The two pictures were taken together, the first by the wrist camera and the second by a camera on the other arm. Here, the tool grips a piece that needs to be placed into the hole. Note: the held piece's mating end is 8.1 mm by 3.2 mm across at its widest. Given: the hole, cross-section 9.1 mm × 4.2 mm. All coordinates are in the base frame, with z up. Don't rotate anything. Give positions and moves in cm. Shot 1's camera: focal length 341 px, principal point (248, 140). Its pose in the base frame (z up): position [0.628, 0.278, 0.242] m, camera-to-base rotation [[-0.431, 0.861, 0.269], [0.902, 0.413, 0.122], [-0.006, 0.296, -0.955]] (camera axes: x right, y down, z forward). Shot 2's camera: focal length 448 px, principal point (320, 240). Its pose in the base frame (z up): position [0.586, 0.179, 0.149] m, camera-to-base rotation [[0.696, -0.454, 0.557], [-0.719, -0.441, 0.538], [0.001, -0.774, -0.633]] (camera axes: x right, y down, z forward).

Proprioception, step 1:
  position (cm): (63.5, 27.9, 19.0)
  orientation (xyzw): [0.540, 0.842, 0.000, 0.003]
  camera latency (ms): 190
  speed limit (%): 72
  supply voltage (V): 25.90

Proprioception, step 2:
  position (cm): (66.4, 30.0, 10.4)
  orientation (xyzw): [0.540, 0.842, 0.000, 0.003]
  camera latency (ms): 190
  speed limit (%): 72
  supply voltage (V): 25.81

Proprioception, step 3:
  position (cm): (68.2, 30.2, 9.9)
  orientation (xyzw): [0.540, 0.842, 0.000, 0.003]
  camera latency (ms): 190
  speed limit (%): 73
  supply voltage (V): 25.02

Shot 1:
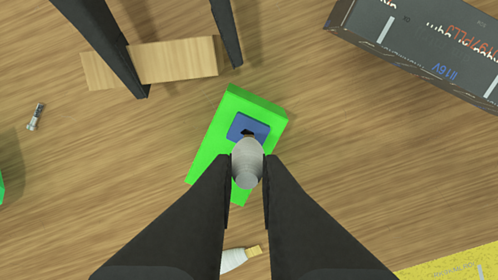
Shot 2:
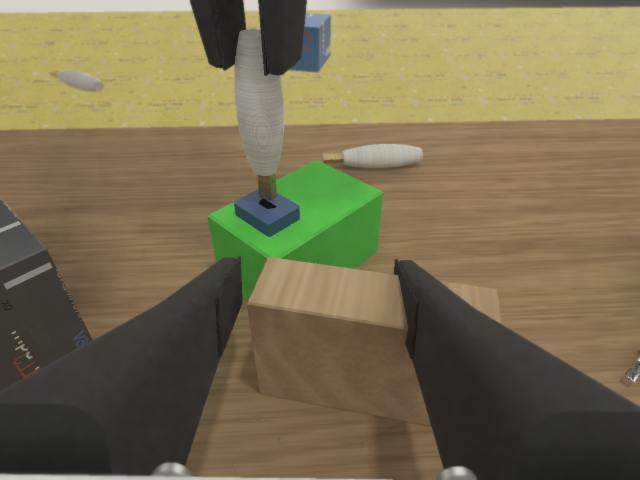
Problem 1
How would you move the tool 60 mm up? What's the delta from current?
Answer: (0.0, 0.0, 6.0)
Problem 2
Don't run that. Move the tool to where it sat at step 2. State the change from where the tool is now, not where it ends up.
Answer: (-1.8, -0.2, 0.5)
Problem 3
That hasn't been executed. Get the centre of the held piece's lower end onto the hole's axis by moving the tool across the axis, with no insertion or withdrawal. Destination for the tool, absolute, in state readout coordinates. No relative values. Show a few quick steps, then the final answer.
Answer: Now at (68.2, 30.2, 9.9)
Move by (-0.1, -0.1, 0.0)
x: 68.2 - 0.1 = 68.1
y: 30.2 - 0.1 = 30.1
z: 9.9 + 0.0 = 9.9
So: (68.1, 30.1, 9.9)
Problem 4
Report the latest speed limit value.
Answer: 73%
